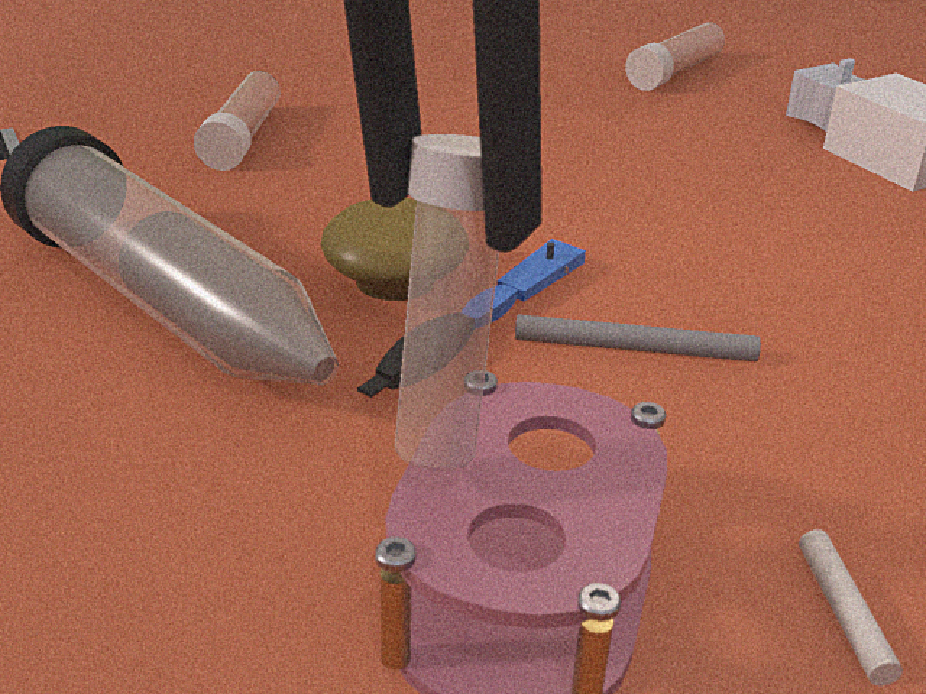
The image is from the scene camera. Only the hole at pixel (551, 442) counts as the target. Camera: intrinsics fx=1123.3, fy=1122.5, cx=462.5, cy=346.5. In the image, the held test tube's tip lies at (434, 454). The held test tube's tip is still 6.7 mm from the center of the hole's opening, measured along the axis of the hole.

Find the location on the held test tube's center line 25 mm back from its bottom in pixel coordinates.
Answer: (449, 312)
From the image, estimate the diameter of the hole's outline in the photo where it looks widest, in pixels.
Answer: 89
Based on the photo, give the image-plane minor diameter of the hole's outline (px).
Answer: 54
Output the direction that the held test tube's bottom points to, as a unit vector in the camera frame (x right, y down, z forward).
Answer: [-0.10, 0.93, 0.35]
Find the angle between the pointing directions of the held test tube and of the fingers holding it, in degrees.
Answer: 25
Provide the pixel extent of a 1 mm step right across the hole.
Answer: 5.6
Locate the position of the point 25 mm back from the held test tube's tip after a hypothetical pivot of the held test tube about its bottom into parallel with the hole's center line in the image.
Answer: (437, 326)
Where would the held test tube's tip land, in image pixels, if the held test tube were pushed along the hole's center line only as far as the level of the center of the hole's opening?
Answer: (433, 485)
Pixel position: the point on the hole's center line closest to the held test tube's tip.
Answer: (554, 412)
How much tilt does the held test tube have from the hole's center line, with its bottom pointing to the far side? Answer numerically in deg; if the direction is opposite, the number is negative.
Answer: -13
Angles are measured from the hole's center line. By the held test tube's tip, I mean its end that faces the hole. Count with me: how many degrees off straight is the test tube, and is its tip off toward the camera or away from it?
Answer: 13 degrees, toward the camera.
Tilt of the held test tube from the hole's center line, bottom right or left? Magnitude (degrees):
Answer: 3° left
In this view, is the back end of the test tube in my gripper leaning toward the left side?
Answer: No
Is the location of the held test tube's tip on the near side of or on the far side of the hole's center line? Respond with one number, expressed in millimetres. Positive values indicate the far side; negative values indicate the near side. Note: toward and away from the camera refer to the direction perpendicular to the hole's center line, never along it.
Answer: -14
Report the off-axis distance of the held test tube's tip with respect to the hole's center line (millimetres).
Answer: 24
